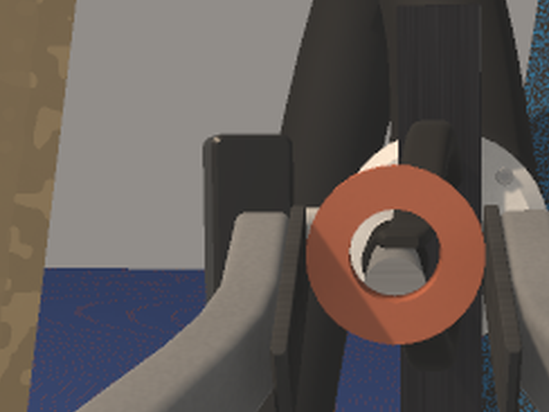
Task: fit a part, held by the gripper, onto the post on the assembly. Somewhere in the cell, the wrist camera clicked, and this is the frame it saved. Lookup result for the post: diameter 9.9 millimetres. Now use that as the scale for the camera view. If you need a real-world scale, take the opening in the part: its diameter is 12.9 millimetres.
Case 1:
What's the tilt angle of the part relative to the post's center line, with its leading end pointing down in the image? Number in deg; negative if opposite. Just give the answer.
-3

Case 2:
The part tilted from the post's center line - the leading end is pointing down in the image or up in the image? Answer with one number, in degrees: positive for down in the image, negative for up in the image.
-3

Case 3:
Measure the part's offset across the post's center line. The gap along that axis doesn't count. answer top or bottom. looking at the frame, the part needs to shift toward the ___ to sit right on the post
bottom

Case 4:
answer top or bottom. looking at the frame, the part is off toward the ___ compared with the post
top
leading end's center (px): [395, 251]
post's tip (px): [394, 289]
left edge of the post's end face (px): [362, 289]
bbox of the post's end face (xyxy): [363, 257, 426, 320]
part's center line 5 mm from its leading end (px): [395, 255]
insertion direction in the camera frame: [0.00, -0.06, 1.00]
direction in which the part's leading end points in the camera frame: [-0.01, -0.10, 0.99]

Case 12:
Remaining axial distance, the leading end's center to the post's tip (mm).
Hard to tell from nearly end-on: roughly 0 to 16 mm. A side view would settle it.
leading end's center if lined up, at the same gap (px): [394, 297]
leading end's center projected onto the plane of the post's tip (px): [395, 246]
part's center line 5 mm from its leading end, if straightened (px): [395, 253]
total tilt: 3 deg
